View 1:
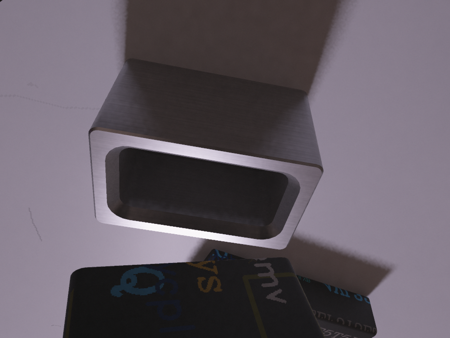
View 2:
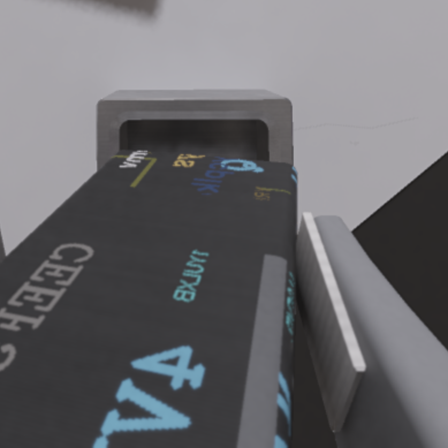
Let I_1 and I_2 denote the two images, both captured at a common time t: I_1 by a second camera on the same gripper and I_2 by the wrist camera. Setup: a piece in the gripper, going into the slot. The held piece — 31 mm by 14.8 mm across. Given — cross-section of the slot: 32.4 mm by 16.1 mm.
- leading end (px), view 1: [183, 293]
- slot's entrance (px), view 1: [200, 197]
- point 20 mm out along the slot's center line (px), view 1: [187, 291]
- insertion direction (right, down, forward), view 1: [0.05, -0.67, 0.74]
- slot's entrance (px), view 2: [194, 158]
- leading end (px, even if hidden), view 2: [201, 197]
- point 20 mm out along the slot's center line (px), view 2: [197, 182]
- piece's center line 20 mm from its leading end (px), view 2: [171, 262]
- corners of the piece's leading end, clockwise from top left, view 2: [117, 150], [294, 165], [294, 248], [119, 225]
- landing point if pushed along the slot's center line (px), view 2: [197, 168]
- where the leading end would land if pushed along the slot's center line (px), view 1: [198, 190]
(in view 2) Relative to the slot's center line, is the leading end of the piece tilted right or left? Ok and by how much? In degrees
14 degrees right
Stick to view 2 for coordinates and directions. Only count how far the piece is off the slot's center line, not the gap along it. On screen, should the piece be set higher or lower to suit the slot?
higher
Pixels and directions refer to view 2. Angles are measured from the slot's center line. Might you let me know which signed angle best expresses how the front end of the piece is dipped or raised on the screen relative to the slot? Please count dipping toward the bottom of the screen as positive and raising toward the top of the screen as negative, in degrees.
-9°
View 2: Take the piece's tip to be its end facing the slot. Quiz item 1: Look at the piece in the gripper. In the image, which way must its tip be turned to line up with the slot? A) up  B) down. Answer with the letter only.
B
